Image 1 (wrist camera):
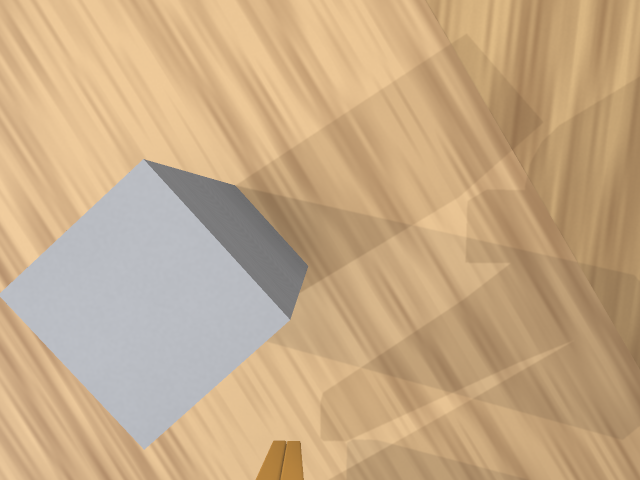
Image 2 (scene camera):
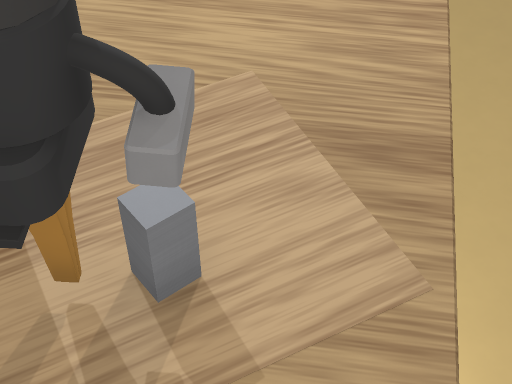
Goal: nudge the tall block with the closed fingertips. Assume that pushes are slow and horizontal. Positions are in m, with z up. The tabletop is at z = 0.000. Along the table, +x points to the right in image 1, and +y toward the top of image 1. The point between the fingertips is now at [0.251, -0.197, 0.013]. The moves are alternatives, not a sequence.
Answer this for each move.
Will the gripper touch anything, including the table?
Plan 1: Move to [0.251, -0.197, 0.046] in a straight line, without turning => No
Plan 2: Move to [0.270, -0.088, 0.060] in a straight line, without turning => Yes
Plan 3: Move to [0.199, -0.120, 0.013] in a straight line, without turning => Yes
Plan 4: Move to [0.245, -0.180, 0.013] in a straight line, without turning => No
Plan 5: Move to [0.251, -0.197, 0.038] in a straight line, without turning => No
